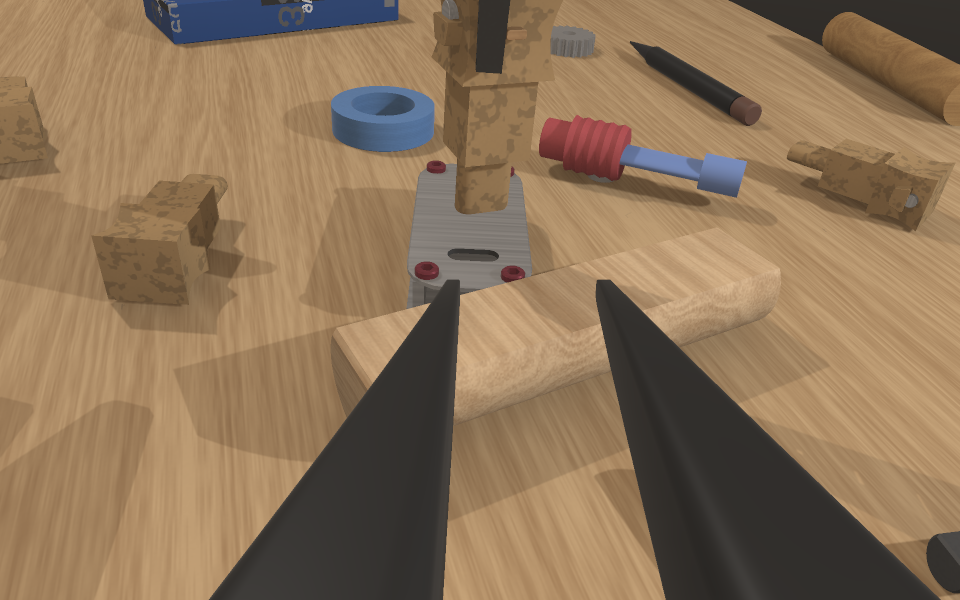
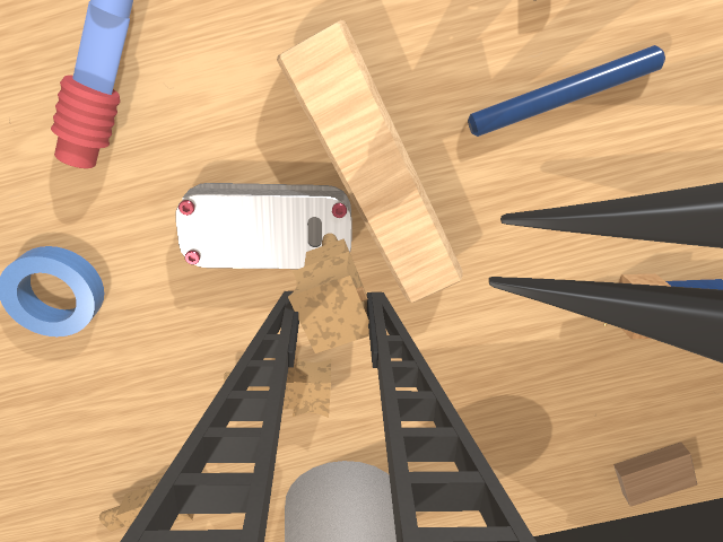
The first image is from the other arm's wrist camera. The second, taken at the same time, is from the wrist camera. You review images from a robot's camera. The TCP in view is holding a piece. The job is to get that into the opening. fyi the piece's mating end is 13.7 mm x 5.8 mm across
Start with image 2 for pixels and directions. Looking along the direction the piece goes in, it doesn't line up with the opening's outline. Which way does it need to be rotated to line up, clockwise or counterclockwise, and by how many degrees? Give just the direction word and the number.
clockwise 22

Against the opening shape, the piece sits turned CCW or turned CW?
CCW

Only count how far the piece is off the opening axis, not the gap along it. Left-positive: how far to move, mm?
7.9 mm

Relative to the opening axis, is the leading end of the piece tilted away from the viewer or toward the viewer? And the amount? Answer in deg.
Away, 1 degree

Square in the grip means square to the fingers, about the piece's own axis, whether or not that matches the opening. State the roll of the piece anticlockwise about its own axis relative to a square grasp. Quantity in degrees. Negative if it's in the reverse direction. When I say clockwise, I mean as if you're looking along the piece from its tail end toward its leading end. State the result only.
22

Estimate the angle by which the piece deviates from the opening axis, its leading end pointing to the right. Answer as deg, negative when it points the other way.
0

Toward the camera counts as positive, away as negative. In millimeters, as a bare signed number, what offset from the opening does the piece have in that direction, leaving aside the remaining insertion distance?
1.3

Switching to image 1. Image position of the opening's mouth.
(473, 254)

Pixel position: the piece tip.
(481, 207)

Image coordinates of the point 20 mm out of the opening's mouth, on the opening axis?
(477, 187)

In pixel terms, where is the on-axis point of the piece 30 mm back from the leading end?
(490, 88)

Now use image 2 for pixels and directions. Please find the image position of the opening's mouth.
(314, 232)

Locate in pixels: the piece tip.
(333, 248)

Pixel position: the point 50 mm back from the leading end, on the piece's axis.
(332, 312)

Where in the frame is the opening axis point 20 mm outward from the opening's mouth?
(312, 251)

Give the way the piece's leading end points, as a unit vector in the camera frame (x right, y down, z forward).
[-0.04, -0.43, 0.90]

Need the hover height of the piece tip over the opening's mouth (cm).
1.87 cm

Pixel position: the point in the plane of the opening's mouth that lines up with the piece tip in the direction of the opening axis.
(333, 230)

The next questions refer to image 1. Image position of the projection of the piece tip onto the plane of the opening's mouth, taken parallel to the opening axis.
(476, 270)

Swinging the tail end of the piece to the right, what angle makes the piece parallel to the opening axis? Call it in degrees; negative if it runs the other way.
-1
